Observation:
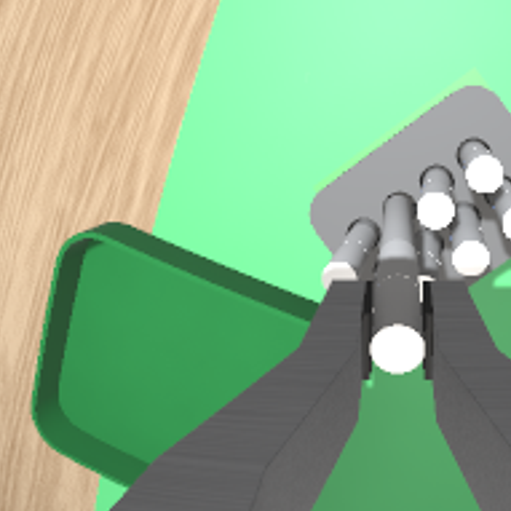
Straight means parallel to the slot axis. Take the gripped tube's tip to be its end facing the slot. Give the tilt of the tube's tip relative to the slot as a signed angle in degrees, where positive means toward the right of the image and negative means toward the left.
-4°
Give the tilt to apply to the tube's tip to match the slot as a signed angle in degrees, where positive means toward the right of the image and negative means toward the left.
+4°
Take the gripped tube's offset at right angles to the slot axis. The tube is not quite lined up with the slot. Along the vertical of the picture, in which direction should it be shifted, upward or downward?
Downward
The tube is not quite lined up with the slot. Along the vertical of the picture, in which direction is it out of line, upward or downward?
Upward
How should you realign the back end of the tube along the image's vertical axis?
Tilt it up
